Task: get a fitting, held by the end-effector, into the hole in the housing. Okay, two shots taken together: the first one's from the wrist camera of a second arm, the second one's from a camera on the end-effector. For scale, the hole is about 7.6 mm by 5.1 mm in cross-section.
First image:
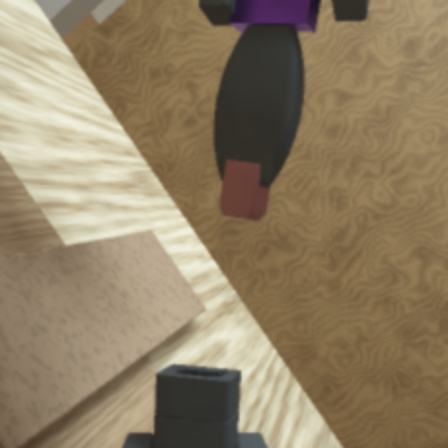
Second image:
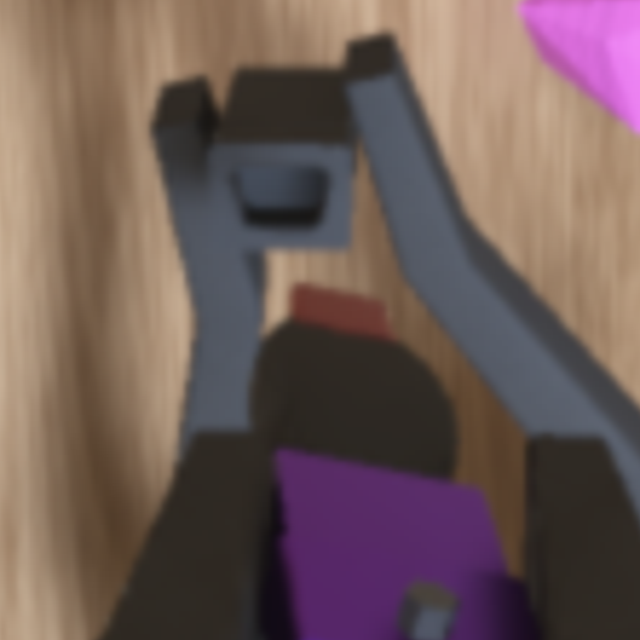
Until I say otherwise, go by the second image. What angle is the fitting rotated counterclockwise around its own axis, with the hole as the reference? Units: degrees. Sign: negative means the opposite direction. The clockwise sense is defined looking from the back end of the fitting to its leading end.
-15

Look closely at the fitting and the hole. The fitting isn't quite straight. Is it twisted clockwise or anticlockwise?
clockwise

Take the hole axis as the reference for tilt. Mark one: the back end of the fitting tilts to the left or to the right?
right

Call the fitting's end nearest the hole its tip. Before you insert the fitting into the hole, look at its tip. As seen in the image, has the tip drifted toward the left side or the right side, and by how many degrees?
The left side, 7 degrees
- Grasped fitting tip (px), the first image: [239, 218]
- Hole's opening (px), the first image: [199, 371]
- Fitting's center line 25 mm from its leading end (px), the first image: [268, 43]
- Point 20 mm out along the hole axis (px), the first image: [205, 239]
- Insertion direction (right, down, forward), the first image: [-0.04, 1.00, 0.09]
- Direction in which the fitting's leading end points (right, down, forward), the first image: [-0.16, 0.98, 0.12]
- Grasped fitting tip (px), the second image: [329, 311]
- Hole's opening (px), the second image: [280, 198]
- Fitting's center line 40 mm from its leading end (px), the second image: [398, 621]
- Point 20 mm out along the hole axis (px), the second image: [262, 291]
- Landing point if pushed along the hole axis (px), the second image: [340, 198]
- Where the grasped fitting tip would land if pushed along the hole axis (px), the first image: [231, 375]

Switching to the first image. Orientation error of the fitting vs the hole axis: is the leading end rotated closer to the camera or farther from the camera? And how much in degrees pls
Farther, 2°
